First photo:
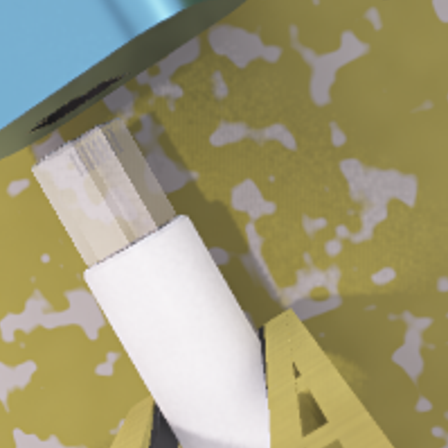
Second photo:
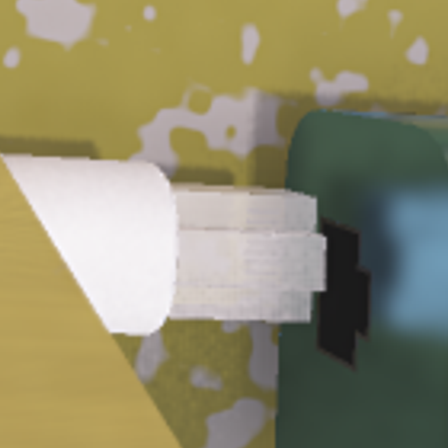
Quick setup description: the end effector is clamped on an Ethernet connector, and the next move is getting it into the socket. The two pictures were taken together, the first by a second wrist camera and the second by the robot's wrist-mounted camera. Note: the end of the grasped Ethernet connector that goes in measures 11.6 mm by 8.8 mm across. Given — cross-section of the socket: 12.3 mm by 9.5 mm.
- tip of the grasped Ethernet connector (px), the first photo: [75, 141]
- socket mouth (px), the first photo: [77, 103]
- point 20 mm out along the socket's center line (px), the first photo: [159, 237]
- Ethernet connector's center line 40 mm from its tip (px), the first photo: [229, 408]
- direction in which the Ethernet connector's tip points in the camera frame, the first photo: [-0.50, -0.87, -0.03]
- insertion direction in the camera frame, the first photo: [-0.52, -0.85, -0.05]
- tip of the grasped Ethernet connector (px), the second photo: [299, 253]
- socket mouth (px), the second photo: [338, 291]
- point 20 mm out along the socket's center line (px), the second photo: [139, 285]
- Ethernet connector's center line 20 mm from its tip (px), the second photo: [102, 245]
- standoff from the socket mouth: 3.9 mm
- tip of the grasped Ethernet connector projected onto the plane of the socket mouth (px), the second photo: [337, 255]
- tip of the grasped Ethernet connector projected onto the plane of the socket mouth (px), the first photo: [59, 115]
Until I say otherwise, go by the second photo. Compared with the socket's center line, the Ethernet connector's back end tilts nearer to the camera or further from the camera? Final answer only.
nearer
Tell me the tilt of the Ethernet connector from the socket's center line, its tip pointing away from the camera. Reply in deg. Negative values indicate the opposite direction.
+2
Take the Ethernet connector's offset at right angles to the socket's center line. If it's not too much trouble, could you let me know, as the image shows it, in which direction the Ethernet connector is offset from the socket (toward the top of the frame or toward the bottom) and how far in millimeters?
Toward the top of the frame, 3.4 mm
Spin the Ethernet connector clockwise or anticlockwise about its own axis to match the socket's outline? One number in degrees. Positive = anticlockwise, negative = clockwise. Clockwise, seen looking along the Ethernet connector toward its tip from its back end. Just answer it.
-1
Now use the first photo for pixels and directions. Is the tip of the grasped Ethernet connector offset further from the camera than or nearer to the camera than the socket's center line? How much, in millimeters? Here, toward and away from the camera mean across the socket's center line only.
further, 2.0 mm
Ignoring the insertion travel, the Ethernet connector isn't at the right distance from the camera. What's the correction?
Bring it closer to the camera.
